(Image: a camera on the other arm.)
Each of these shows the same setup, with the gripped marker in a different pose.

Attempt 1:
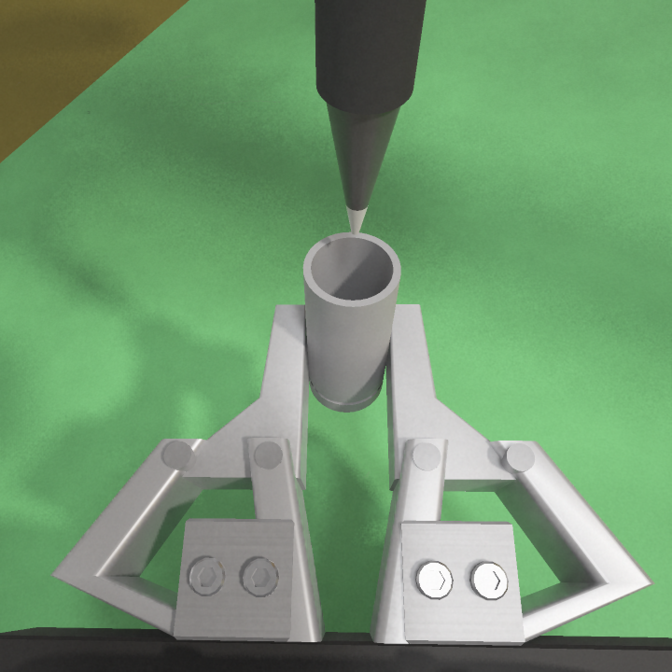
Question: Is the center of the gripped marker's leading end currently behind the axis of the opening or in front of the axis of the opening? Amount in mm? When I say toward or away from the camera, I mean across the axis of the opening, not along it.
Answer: 2 mm behind
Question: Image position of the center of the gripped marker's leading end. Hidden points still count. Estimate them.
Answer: (355,232)
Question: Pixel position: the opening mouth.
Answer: (352,267)
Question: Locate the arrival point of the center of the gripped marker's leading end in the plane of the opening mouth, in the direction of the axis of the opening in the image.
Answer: (353,257)
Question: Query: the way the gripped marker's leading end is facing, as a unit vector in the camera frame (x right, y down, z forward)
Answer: [-0.01, 0.54, 0.84]

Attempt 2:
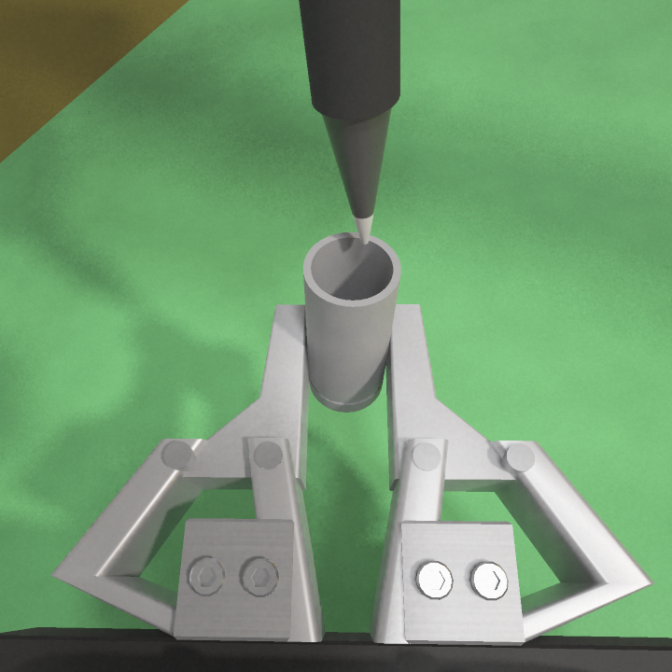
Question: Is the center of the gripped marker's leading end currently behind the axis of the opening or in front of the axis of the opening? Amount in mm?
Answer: 4 mm behind
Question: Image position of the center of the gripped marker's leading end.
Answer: (364,242)
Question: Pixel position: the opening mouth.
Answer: (352,267)
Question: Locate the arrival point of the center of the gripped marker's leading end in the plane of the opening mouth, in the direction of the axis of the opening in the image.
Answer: (364,248)
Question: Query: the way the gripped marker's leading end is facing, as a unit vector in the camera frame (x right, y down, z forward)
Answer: [0.10, 0.62, 0.78]

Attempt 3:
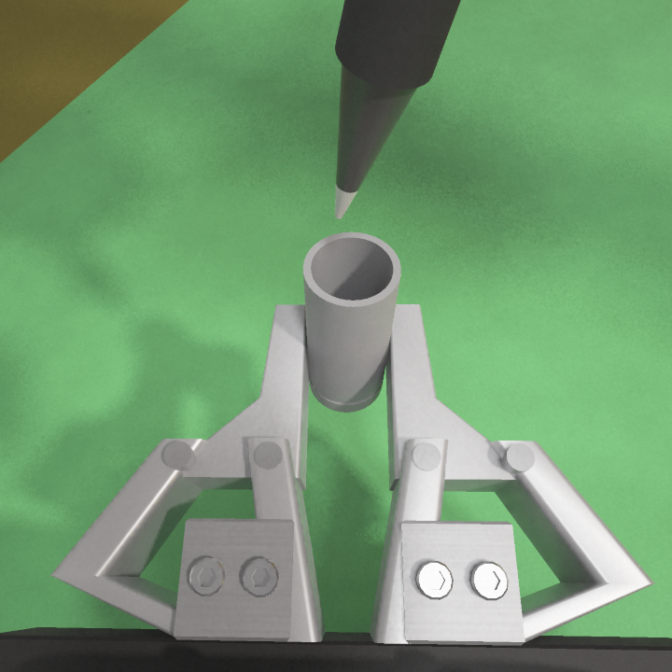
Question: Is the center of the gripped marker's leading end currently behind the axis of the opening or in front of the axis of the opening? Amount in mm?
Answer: 2 mm behind
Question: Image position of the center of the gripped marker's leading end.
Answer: (338,216)
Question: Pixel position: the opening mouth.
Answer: (352,267)
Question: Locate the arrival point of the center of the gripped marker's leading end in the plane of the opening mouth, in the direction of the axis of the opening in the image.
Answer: (337,259)
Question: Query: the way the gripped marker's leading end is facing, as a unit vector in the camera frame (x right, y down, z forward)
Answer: [-0.20, 0.53, 0.82]

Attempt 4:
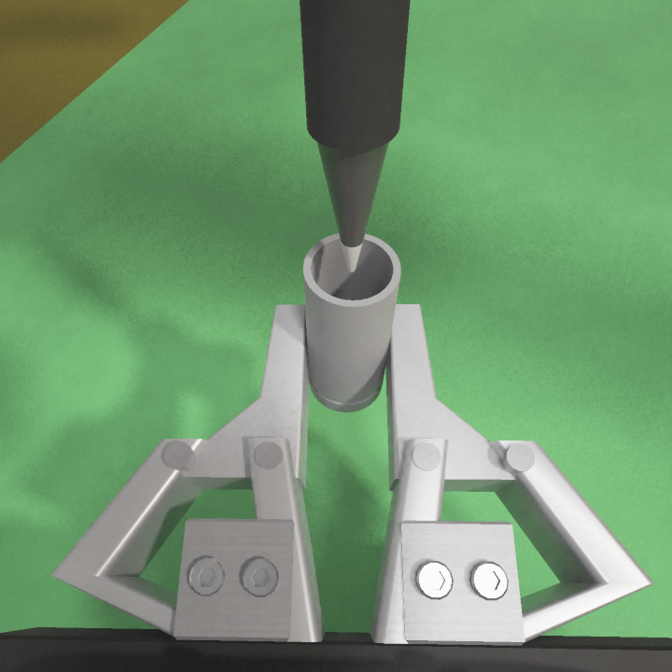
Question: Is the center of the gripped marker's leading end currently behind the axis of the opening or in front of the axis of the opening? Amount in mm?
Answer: 2 mm in front
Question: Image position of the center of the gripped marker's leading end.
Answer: (351,269)
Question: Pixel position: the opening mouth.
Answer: (352,267)
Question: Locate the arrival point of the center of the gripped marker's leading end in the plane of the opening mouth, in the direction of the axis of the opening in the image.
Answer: (351,274)
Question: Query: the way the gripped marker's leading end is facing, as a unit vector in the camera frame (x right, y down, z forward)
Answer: [0.02, 0.62, 0.78]

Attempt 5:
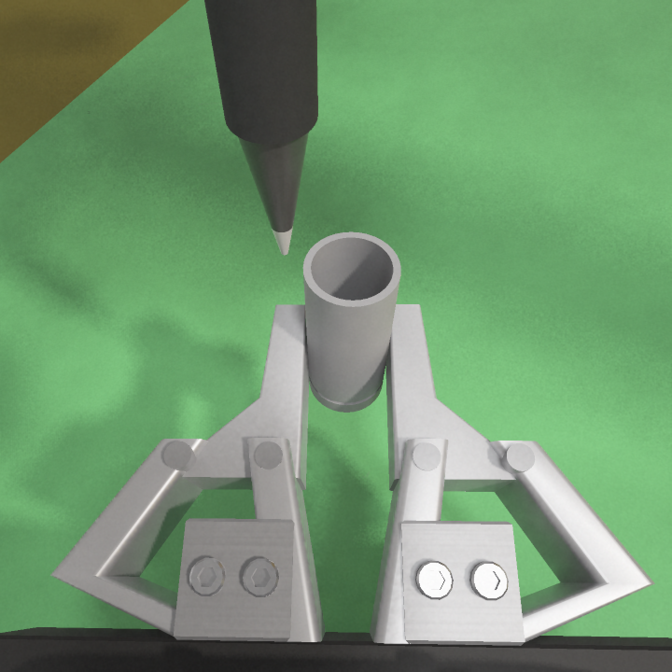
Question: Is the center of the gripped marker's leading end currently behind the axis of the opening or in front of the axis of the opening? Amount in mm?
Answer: 2 mm behind
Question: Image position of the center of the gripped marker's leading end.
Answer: (284,252)
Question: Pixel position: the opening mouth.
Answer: (352,267)
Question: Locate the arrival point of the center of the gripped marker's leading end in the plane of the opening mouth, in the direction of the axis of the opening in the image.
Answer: (285,260)
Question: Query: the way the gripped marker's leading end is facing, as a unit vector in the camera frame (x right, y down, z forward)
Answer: [0.00, 0.55, 0.84]

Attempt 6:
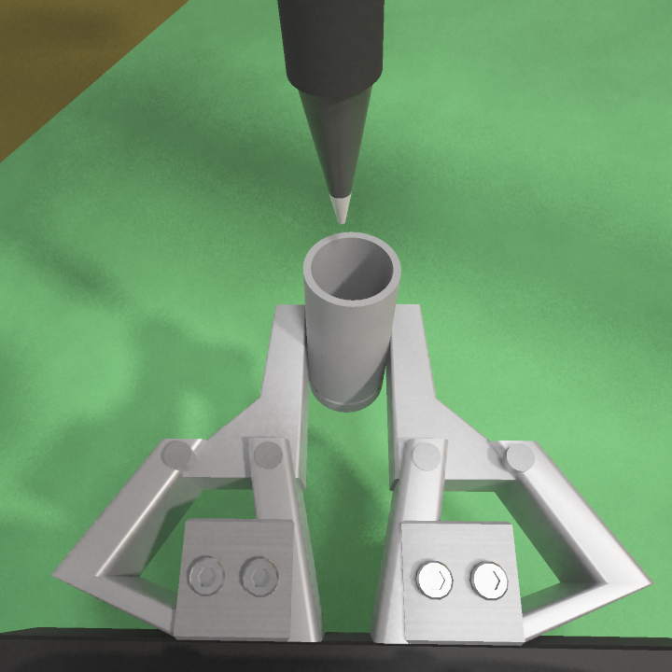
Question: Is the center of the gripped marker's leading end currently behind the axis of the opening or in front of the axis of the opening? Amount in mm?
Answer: 4 mm behind
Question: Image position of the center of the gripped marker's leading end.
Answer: (341,221)
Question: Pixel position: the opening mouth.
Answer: (352,267)
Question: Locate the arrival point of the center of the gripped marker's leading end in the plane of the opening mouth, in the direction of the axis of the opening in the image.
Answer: (340,249)
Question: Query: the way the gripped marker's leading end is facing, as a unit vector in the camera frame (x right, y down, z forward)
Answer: [0.05, 0.55, 0.83]
